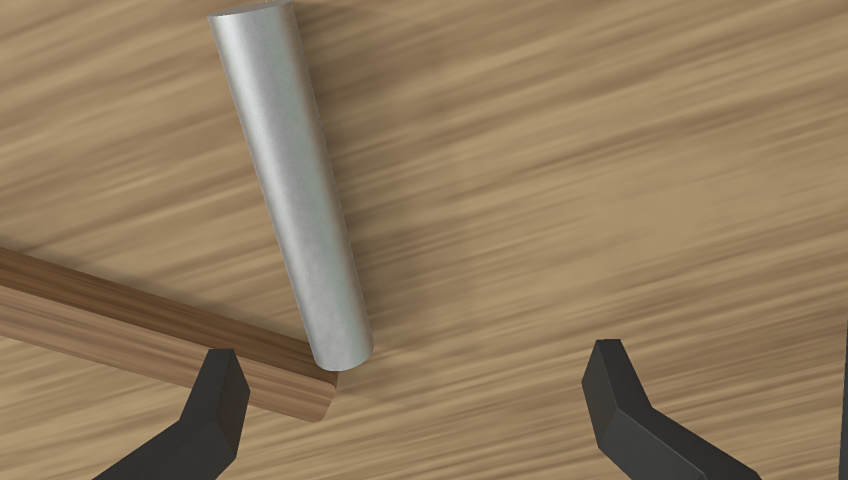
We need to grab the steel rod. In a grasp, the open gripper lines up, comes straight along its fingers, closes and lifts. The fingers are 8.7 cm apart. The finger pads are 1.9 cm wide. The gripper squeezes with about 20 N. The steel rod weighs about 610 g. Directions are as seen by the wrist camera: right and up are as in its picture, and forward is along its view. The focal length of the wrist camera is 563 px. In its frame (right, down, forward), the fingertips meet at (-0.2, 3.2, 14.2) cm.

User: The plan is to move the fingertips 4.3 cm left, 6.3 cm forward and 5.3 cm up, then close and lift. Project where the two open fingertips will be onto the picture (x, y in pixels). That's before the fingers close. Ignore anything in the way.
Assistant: (178, 182) and (418, 178)

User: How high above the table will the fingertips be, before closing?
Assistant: 1.5 cm

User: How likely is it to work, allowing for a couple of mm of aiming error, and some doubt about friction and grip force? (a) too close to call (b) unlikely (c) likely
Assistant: a

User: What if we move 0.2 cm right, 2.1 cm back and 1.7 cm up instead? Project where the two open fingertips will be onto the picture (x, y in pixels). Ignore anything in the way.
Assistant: (220, 313) and (627, 303)

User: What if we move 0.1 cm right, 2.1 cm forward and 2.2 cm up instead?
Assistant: (267, 277) and (569, 270)

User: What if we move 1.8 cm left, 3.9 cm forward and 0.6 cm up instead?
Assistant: (226, 325) and (498, 318)

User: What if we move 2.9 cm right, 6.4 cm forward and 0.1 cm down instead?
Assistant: (380, 333) and (617, 327)

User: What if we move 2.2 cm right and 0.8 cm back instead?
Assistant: (325, 379) and (691, 369)

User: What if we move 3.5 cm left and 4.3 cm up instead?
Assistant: (104, 200) and (451, 193)

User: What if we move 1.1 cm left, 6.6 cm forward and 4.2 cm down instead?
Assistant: (270, 443) and (506, 436)
